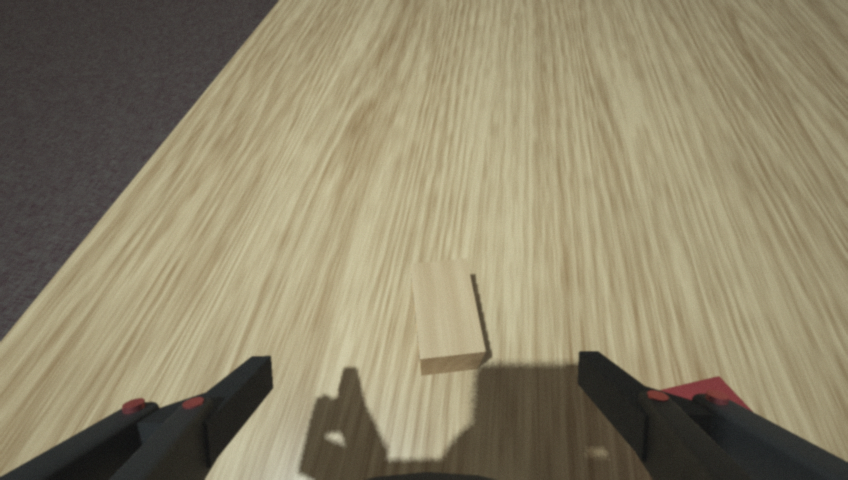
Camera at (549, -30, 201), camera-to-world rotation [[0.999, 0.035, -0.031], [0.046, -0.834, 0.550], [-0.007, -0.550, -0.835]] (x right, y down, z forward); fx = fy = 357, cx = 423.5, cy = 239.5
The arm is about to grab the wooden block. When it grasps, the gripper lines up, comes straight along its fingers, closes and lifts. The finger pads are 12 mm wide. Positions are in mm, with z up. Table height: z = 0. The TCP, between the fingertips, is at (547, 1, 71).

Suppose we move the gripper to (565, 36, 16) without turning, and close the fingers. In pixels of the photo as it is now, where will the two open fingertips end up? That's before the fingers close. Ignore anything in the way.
(361, 330) and (563, 327)

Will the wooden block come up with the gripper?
Yes

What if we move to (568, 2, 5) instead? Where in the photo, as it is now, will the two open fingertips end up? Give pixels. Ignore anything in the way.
(361, 403) and (573, 400)

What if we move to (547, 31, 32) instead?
(318, 327) and (537, 324)

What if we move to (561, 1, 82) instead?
(302, 366) and (632, 361)

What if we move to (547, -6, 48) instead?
(289, 404) and (560, 400)
